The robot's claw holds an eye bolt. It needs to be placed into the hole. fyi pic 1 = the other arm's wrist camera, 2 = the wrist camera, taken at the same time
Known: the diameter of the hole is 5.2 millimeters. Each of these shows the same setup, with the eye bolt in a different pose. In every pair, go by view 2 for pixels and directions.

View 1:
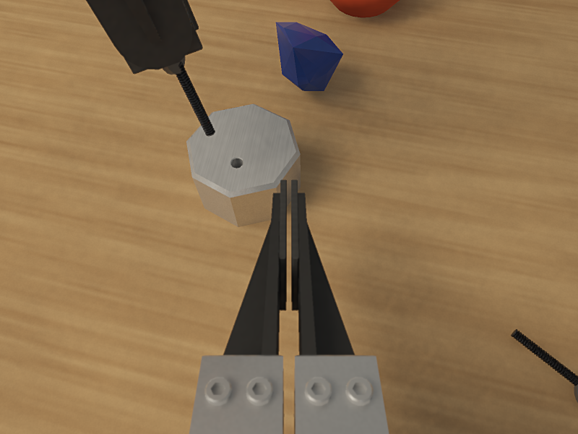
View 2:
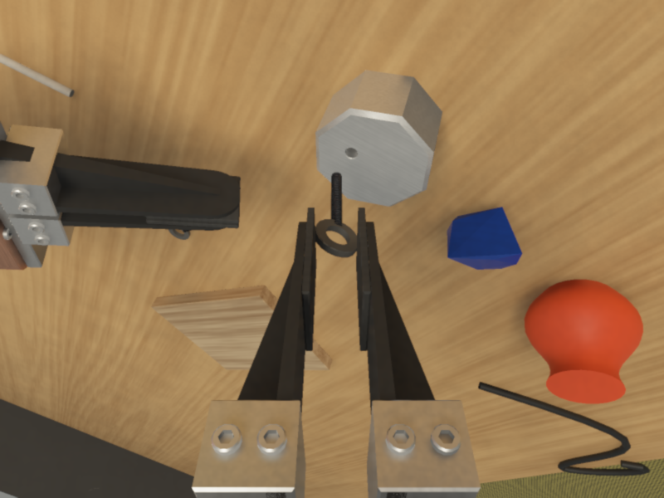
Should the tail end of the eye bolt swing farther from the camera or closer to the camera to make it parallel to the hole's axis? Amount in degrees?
14 degrees farther

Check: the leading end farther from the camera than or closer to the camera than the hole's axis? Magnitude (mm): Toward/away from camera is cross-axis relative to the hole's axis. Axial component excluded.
7.1 mm closer

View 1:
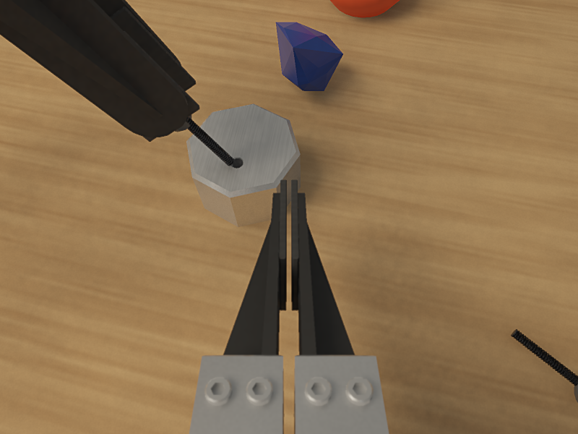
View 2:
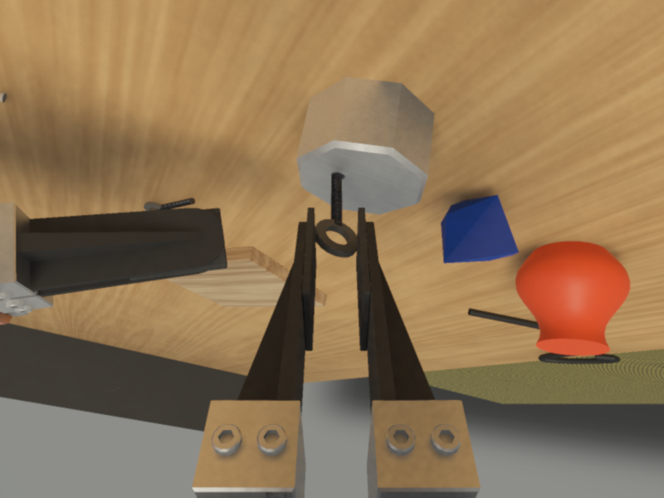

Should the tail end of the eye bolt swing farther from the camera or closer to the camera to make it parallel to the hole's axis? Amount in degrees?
27 degrees farther

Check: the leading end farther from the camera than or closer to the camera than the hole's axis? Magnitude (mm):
2.4 mm closer

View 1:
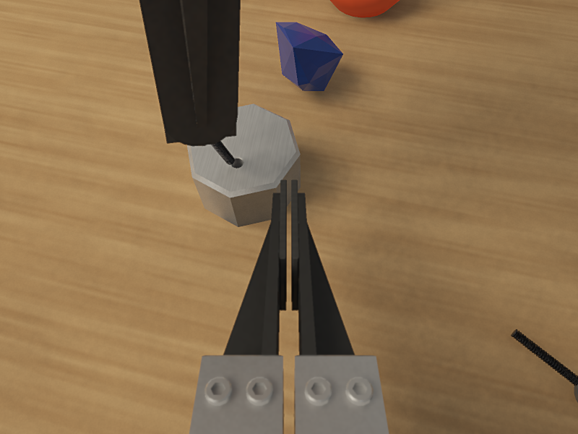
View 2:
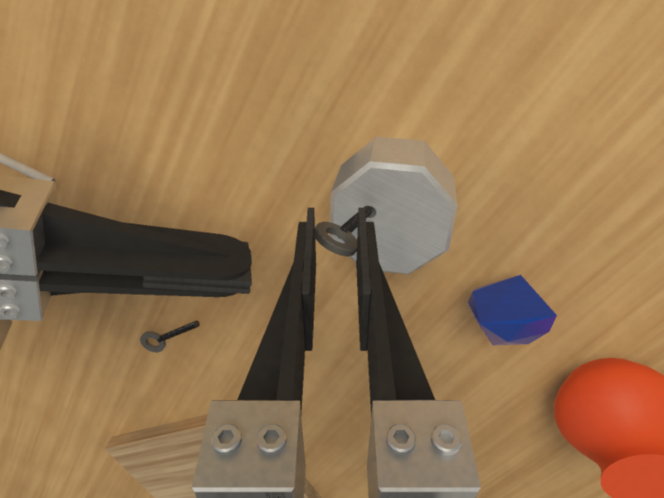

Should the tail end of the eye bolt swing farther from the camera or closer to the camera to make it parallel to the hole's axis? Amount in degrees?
10 degrees farther

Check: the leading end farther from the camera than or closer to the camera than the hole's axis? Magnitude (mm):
2.4 mm closer

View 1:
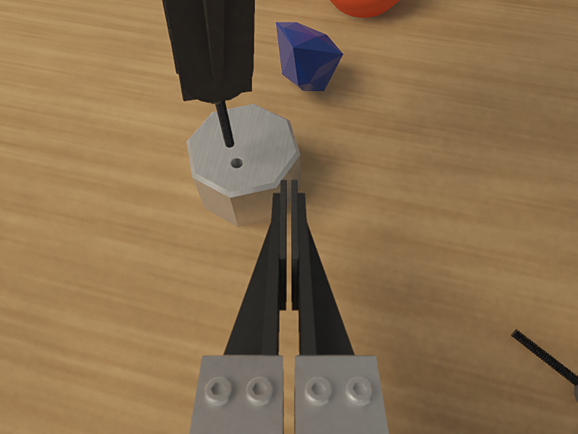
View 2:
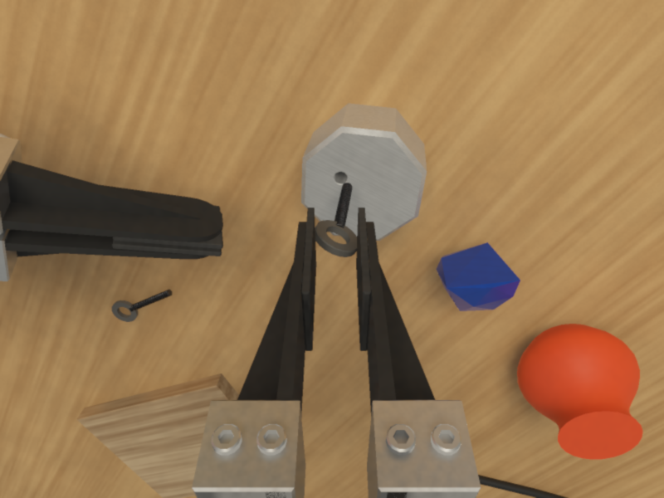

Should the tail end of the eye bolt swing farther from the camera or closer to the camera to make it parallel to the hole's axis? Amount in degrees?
0 degrees

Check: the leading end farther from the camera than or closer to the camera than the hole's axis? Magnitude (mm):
1.6 mm closer
